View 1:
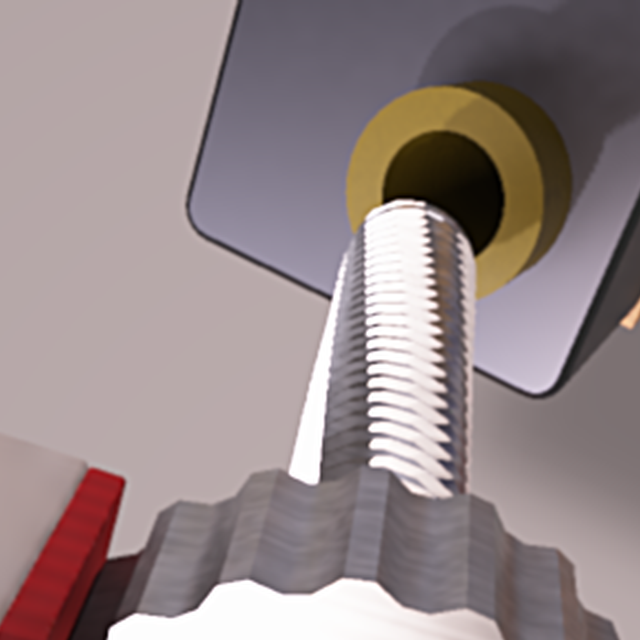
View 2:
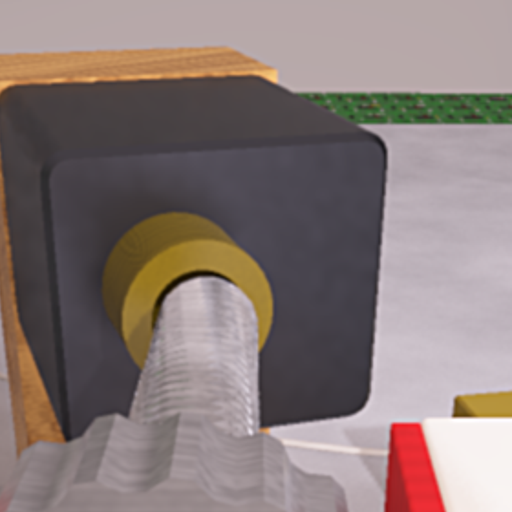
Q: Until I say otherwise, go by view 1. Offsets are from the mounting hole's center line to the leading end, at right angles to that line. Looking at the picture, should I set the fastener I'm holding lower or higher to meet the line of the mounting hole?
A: higher
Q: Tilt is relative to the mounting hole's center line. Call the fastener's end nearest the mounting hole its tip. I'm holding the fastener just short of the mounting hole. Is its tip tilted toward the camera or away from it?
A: Away from the camera.
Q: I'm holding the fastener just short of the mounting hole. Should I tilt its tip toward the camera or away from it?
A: Toward the camera.
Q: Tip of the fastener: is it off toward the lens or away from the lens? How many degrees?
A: Away from the lens, 10°
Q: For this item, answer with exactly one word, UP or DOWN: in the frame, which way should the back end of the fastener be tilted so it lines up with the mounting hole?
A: UP
